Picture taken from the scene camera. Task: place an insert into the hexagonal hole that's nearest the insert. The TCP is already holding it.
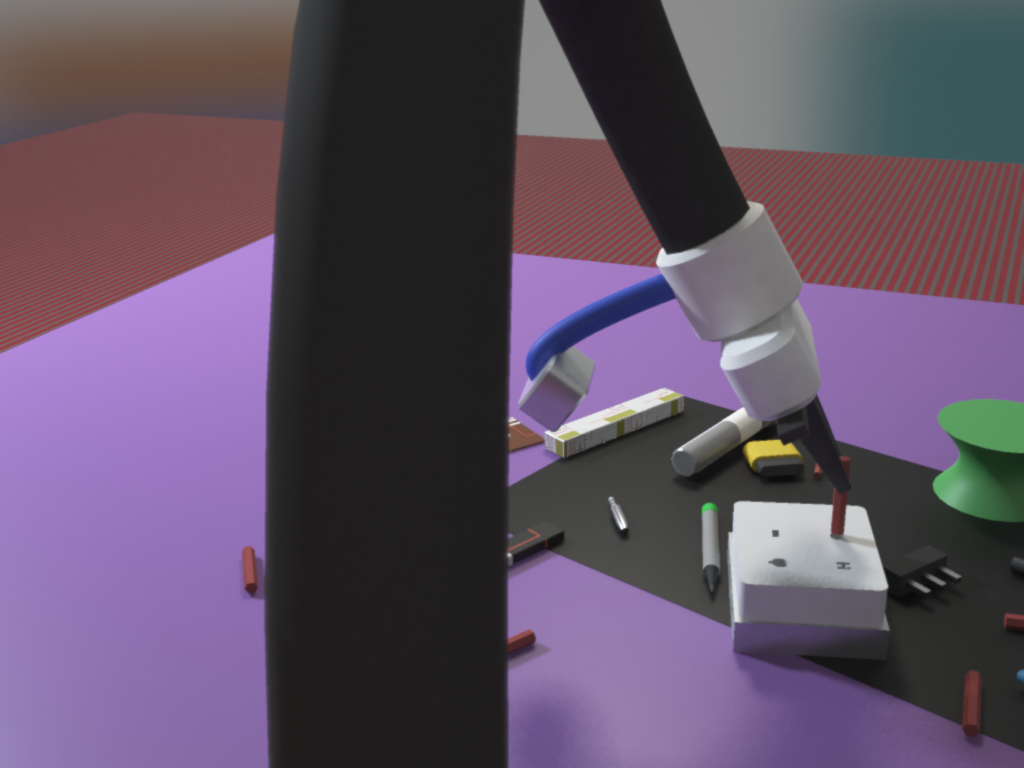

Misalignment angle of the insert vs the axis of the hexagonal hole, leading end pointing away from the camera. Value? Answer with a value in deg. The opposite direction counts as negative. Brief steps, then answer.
If it were straight, the insert would be seen about 61° from end-on
It's seen about 66° from end-on
Its top leans 66 - 61 = 5° away from the camera, so its leading end points toward the camera
=> -5
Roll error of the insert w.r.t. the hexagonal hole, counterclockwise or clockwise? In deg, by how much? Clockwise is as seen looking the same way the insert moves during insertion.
Hard to tell from this view: probably between 8 degrees clockwise and 23 degrees counterclockwise. A closer look or another angle would help.
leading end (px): (837, 532)
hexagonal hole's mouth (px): (836, 536)
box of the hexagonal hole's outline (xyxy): [829, 532, 844, 539]
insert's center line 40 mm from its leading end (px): (843, 459)
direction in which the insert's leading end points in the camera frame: [0.00, 0.95, 0.30]
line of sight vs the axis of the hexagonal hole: 61 degrees
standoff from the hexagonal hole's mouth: 2.4 mm
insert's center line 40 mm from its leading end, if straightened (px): (843, 462)
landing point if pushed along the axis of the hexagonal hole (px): (836, 536)
